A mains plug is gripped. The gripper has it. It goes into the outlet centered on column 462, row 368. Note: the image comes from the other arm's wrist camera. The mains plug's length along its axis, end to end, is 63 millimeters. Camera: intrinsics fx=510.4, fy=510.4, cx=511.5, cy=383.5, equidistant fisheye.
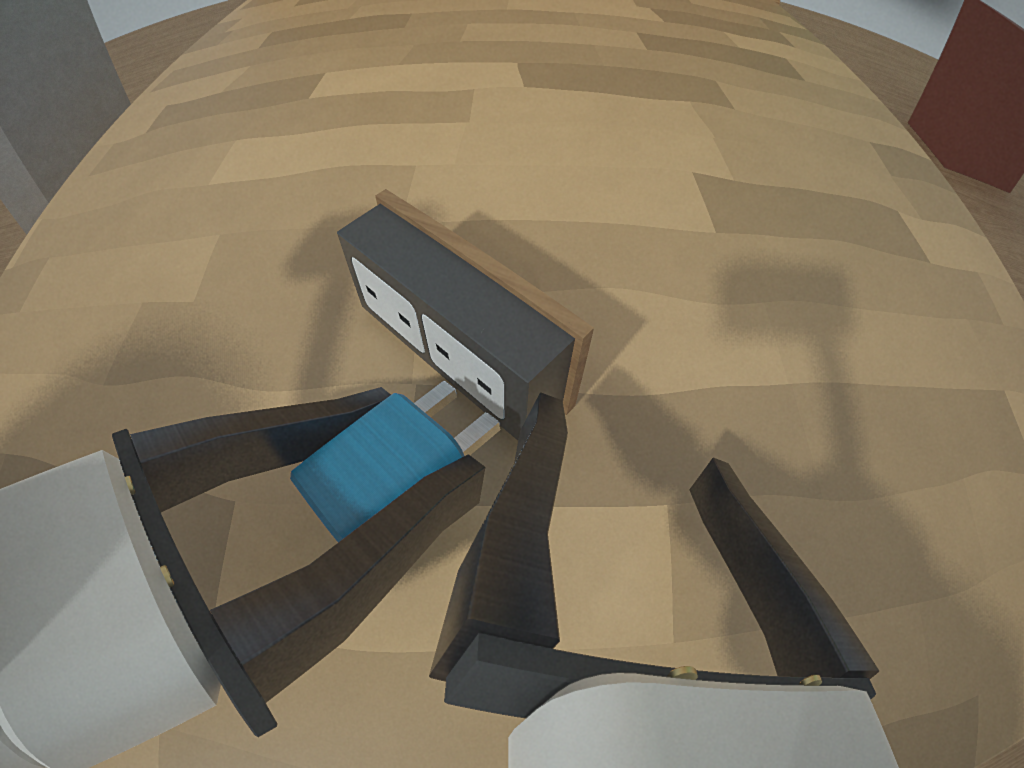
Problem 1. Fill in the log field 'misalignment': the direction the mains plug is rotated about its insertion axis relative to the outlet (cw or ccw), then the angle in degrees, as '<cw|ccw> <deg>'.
ccw 13
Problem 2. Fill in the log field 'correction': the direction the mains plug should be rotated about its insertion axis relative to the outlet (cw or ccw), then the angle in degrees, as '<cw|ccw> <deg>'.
cw 13
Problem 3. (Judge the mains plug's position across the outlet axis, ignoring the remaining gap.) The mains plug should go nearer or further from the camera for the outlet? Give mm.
Further, 11.9 mm.
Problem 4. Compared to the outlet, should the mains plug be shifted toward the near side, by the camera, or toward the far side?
Toward the far side, 11.9 mm.
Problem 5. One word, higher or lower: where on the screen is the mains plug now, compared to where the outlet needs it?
lower
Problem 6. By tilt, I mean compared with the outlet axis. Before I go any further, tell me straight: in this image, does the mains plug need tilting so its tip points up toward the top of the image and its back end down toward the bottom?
Yes
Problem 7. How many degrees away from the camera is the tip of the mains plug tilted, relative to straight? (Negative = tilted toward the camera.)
3°
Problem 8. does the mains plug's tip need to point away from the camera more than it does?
no
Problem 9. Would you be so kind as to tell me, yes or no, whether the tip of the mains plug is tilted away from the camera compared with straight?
Yes
